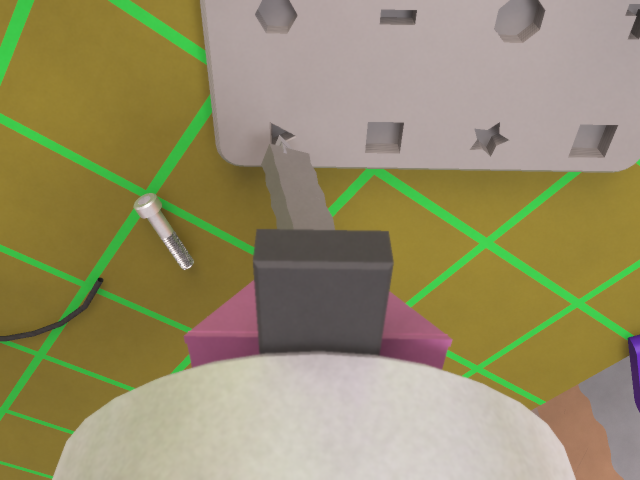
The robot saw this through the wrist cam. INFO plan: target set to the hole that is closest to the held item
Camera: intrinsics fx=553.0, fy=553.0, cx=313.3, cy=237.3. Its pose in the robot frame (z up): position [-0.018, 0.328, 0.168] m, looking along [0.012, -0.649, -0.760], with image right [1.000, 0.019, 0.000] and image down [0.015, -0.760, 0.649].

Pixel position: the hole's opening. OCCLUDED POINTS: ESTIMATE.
[279, 136]

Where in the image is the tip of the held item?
[281, 147]

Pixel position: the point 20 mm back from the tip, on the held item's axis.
[293, 186]

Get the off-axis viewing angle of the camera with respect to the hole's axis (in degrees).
30

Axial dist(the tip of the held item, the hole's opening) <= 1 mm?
No

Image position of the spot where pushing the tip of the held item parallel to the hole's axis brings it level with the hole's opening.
[283, 129]

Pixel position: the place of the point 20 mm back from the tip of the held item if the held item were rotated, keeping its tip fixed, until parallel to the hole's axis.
[278, 186]

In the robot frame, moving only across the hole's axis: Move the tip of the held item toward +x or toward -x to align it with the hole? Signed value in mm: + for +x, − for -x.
-1.4

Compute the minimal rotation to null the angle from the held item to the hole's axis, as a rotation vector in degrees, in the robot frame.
[0, -12, 0]

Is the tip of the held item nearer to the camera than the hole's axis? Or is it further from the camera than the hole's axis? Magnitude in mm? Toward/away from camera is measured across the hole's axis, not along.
2.7 mm nearer

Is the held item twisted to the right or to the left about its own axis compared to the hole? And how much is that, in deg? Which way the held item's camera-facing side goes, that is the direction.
22° right

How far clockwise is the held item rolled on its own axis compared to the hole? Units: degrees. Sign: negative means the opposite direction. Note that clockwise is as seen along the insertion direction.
22

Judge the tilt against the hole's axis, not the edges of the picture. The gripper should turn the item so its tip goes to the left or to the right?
So the tip goes to the right.

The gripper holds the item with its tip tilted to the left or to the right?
The tip is tilted to the left.

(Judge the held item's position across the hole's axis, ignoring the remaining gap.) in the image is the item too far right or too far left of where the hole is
too far right

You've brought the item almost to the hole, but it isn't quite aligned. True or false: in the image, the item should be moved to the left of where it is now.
True

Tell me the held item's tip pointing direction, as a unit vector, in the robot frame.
[-0.20, 0.01, -0.98]
